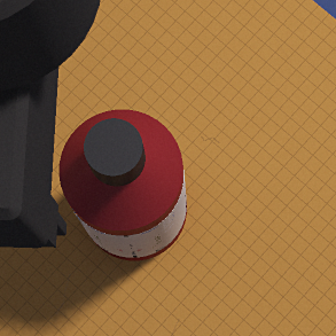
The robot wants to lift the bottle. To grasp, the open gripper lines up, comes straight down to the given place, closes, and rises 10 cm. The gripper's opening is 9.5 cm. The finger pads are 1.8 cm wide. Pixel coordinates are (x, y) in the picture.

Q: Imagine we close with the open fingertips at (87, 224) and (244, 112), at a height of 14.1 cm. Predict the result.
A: A finger catches its edge, and pushes it aside.
